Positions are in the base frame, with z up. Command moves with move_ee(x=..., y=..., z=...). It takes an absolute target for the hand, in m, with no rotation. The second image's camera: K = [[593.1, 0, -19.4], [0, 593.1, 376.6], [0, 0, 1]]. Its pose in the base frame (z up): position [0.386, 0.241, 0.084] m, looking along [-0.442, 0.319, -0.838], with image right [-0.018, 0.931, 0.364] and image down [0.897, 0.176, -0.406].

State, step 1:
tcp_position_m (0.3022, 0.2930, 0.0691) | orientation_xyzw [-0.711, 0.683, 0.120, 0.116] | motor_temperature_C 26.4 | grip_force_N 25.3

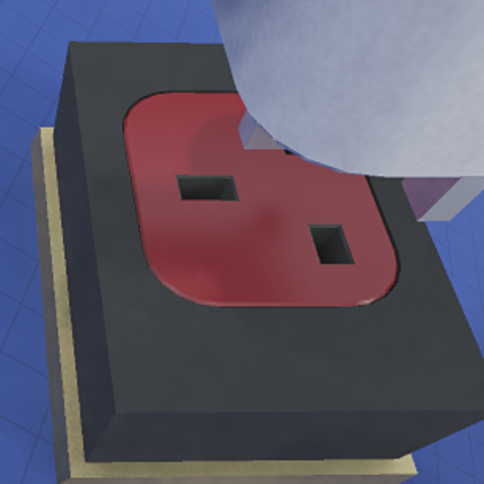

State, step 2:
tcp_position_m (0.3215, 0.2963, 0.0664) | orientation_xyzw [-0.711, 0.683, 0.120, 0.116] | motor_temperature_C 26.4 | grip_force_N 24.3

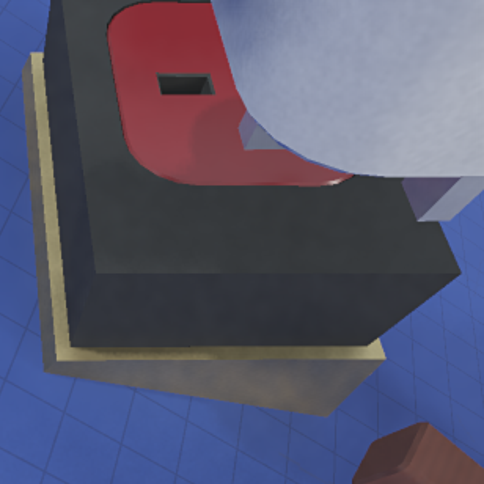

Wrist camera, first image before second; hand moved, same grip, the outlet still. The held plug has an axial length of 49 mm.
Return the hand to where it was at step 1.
move_ee(x=0.3022, y=0.2930, z=0.0691)

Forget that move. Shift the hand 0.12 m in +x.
move_ee(x=0.4415, y=0.2963, z=0.0664)

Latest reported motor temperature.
26.4 C
